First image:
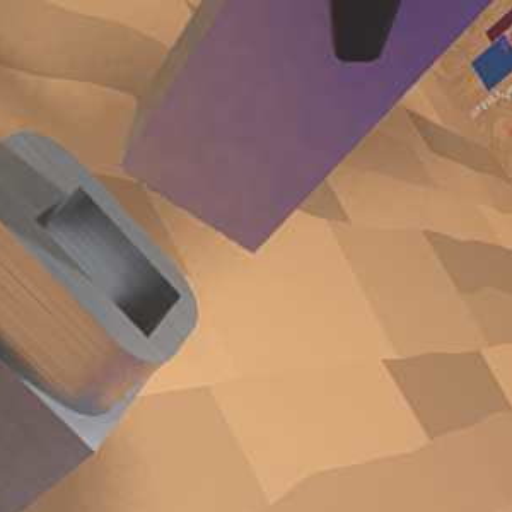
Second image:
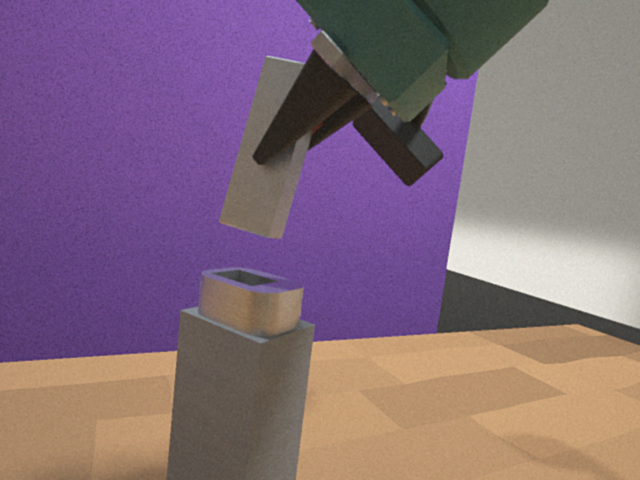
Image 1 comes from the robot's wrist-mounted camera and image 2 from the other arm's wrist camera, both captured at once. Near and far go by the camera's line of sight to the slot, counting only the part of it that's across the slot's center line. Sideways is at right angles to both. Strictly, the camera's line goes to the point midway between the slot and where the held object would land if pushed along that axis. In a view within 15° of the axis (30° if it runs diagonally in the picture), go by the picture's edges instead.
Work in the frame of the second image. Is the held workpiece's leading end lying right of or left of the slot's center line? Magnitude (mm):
0.4 mm right

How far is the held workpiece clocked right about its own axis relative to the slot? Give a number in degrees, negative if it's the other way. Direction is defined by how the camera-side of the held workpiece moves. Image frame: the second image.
19.4

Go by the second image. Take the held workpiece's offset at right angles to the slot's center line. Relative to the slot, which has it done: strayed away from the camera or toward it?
away

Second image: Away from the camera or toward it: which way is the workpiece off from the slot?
away

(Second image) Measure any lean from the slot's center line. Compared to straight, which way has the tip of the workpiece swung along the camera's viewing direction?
Toward the camera

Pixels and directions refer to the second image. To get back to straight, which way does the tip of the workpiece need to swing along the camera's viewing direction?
Away from the camera
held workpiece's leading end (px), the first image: (193,182)
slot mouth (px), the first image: (113,260)
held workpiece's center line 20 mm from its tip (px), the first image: (267,85)
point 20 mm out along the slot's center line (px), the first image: (185,185)
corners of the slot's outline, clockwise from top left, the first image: (34,218), (80,185), (181,296), (147,338)
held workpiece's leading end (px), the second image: (250,231)
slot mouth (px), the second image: (245,277)
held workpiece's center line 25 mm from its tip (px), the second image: (265,180)
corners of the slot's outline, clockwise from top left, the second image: (210,273), (239,269), (280,281), (252,286)
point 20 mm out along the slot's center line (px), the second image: (249,235)
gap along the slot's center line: 22.0 mm
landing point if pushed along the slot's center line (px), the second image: (246,276)
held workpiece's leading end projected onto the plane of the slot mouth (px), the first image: (112,265)
